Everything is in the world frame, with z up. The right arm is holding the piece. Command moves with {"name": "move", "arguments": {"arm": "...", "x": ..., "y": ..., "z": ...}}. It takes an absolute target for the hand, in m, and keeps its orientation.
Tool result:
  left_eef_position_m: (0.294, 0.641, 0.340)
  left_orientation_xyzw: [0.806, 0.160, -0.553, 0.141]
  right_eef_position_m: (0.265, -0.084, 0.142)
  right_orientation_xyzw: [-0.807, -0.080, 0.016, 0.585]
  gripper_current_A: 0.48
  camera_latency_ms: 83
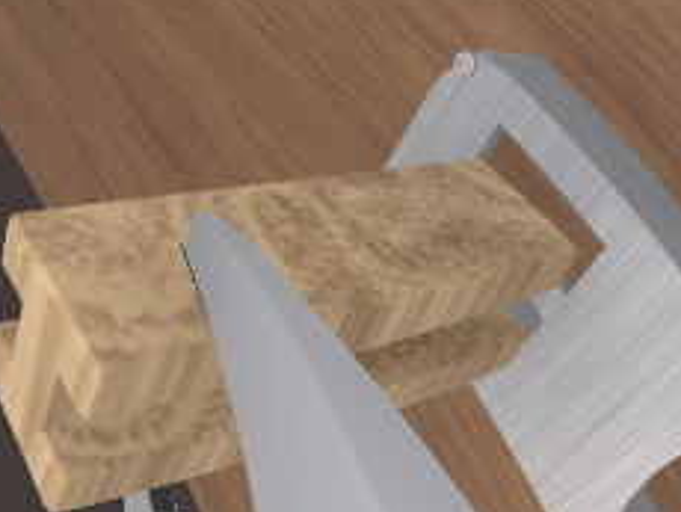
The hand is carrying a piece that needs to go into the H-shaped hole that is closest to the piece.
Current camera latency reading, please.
83 ms
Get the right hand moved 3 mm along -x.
{"name": "move", "arguments": {"arm": "right", "x": 0.262, "y": -0.084, "z": 0.142}}
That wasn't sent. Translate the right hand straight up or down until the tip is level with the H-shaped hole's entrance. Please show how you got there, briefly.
Now at (0.265, -0.084, 0.142)
Move by (0.000, 0.000, -0.002)
x: 0.265 + 0.000 = 0.265
y: -0.084 + 0.000 = -0.084
z: 0.142 - 0.002 = 0.140
So: {"name": "move", "arguments": {"arm": "right", "x": 0.265, "y": -0.084, "z": 0.140}}
